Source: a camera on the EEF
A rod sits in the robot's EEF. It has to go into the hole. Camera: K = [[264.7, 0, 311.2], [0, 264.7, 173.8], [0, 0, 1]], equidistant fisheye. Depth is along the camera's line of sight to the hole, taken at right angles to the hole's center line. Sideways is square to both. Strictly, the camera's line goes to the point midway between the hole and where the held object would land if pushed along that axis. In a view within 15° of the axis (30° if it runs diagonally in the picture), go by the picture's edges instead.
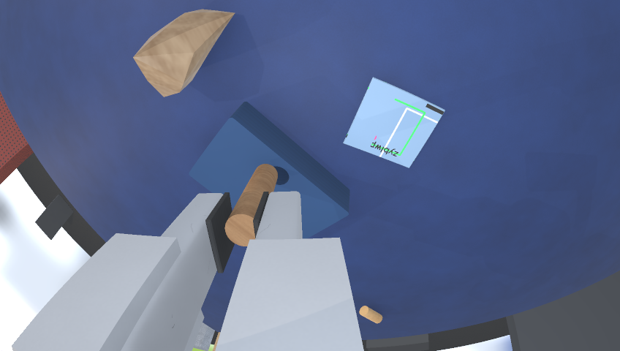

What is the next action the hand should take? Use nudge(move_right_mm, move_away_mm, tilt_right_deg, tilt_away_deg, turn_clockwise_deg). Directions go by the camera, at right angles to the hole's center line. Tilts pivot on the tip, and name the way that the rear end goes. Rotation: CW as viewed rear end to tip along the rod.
nudge(7.0, 0.8, -1, 22, 0)
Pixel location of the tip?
(266, 175)
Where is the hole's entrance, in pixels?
(277, 175)
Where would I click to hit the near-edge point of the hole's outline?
(281, 167)
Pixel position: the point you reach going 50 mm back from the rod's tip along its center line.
(251, 210)
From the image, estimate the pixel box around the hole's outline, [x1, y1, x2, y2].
[266, 166, 289, 184]
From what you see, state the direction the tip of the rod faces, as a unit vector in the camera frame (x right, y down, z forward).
[-0.02, -0.32, 0.95]
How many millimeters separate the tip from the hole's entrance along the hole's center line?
4.6 mm
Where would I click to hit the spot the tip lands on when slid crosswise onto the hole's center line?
(275, 180)
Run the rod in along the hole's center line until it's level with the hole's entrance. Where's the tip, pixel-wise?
(268, 170)
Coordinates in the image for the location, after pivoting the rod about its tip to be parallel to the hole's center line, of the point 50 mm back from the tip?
(240, 236)
